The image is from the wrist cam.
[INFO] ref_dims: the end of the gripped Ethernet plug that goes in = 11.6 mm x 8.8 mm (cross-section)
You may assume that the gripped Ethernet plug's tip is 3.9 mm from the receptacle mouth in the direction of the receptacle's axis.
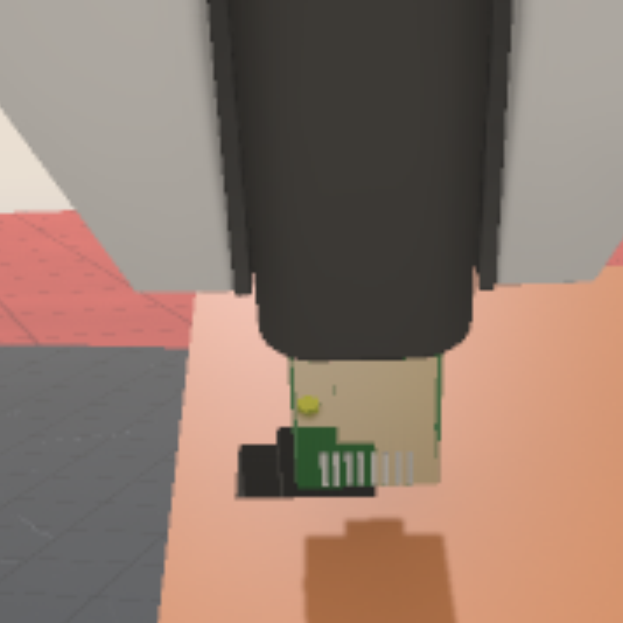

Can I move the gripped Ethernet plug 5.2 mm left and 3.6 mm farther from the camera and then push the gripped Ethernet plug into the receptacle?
No. Swing the gripped Ethernet plug's rear end 4° farther from the camera, pivoting on its tip. Then make that move, and slide it straight in.
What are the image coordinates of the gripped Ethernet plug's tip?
[366, 460]
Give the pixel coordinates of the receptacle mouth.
[306, 470]
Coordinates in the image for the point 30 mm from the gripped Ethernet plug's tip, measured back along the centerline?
[361, 122]
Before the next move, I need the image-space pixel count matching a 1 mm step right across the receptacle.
11.5
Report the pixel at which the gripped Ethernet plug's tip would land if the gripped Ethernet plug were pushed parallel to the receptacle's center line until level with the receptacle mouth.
[367, 496]
